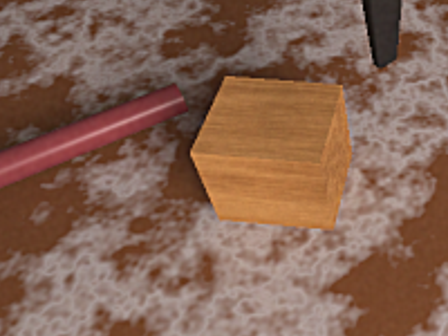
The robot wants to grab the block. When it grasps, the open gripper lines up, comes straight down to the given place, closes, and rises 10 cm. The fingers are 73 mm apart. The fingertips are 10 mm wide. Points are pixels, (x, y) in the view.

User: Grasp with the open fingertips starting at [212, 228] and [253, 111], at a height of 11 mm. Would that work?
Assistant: Yes
